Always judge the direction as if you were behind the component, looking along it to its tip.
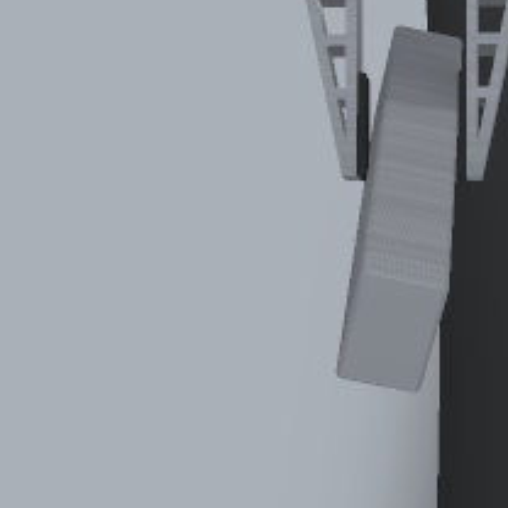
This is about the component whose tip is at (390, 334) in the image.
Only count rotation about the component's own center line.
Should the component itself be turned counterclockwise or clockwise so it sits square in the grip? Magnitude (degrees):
Clockwise, 14 deg
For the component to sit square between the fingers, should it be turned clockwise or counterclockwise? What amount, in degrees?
Clockwise, 14 deg
